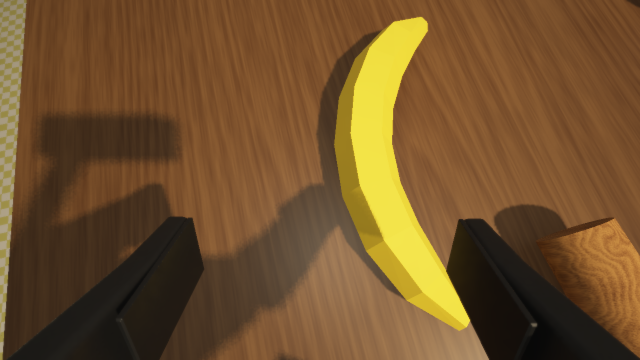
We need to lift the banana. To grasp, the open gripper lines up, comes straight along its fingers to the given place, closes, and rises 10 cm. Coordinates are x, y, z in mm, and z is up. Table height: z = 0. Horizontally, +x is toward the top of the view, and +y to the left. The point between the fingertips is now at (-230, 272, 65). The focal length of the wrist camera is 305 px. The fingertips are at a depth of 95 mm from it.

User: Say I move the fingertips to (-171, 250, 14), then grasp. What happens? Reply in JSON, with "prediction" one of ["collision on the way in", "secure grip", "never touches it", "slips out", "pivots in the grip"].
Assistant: {"prediction": "secure grip"}

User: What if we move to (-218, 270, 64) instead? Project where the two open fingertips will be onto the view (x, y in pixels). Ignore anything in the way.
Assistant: (211, 206) and (452, 208)

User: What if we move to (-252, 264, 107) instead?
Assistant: (136, 350) and (629, 357)
